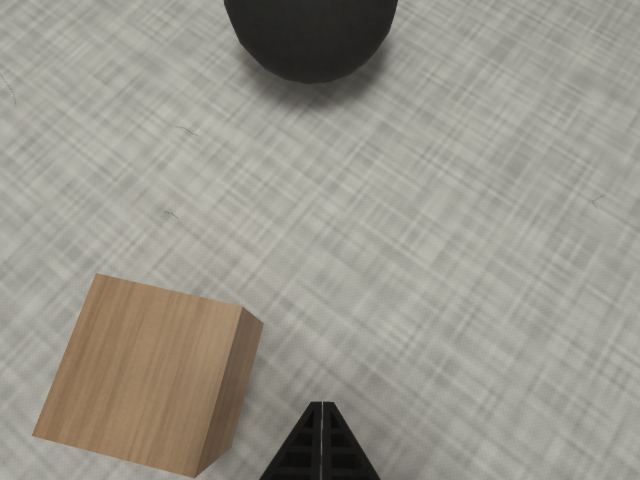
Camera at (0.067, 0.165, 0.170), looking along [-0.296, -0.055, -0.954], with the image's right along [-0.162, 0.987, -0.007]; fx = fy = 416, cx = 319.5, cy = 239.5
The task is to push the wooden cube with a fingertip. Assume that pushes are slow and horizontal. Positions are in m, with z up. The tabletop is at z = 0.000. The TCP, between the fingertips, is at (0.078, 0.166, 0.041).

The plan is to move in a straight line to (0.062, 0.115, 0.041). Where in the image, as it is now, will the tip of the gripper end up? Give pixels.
(164, 326)

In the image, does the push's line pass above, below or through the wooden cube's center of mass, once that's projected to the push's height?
Above it

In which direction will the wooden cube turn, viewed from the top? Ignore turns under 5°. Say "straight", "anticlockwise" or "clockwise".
anticlockwise

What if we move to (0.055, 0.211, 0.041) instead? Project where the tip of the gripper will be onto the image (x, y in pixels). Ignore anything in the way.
(484, 356)

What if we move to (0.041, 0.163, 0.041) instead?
(331, 284)

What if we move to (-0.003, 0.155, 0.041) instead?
(328, 154)

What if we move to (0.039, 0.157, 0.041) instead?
(312, 275)
